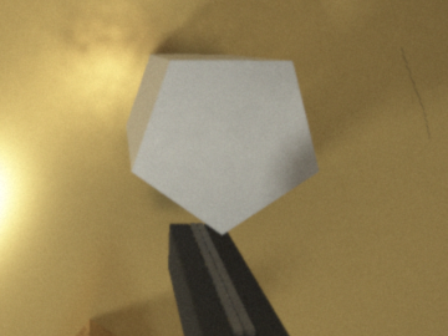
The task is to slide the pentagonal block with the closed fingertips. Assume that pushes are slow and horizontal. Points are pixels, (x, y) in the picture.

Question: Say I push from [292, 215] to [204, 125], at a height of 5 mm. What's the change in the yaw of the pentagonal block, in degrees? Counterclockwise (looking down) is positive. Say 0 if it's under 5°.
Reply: 0
